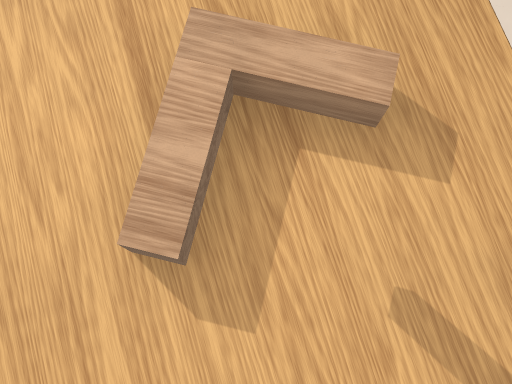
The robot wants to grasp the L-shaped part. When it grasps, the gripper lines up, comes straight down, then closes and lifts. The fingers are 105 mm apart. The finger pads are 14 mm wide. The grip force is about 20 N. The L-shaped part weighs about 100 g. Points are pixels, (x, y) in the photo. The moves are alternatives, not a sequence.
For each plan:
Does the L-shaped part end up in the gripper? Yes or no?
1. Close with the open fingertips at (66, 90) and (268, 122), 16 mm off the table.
Yes
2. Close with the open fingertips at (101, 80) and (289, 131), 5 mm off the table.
Yes
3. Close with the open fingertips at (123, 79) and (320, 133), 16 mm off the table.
Yes
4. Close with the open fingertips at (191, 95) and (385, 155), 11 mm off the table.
No
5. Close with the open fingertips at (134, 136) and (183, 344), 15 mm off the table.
No
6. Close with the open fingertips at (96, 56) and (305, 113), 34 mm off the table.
No
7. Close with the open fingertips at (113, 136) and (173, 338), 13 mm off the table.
No
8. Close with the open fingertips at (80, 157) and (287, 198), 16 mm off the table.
Yes
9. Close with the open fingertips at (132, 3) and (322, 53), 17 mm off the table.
No
